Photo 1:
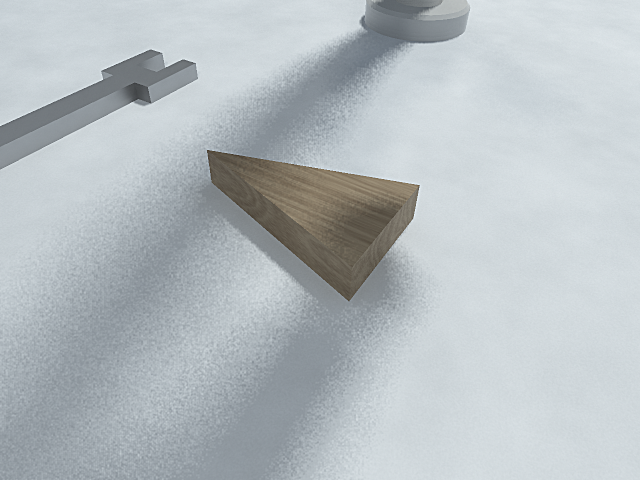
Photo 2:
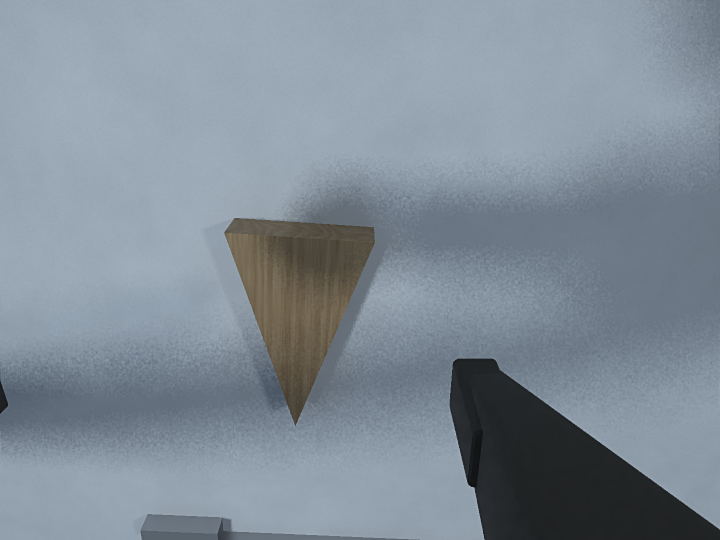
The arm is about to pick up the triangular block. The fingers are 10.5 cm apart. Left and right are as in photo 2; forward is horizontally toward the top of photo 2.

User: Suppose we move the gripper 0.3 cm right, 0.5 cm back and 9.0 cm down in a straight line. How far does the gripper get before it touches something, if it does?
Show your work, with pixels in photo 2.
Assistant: Path of the gripper's tip: (226, 382) to (290, 255)
Height above the table: 12.5 cm to 3.5 cm
Nothing is in the way.
Answer: All the way
